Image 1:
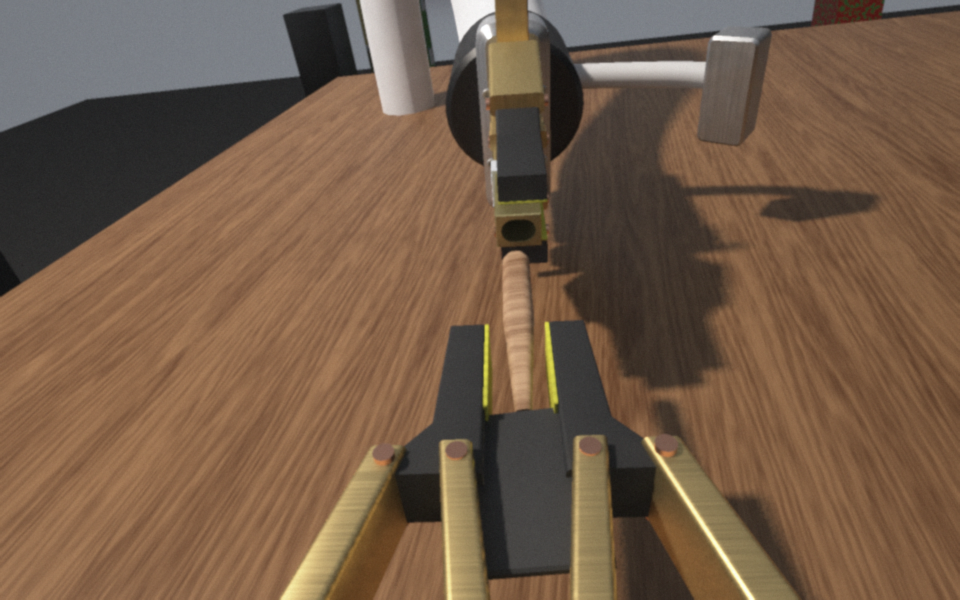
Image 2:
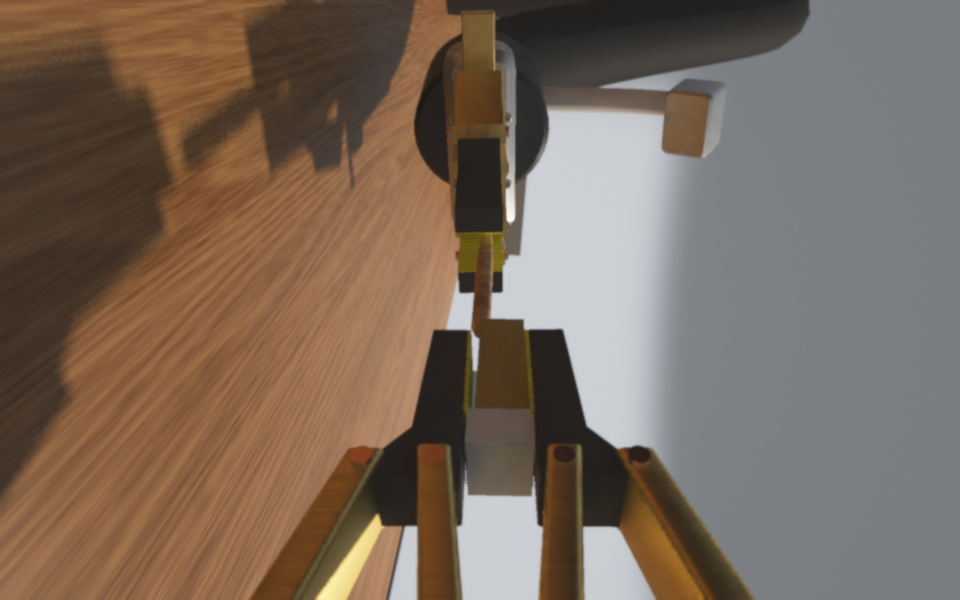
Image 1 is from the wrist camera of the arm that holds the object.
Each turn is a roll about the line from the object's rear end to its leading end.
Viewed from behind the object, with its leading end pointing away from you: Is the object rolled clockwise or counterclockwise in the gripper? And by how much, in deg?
6 degrees counterclockwise
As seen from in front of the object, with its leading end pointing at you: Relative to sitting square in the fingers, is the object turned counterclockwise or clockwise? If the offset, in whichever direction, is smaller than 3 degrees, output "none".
Clockwise
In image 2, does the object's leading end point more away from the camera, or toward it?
Toward
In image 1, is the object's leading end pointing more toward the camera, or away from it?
Away
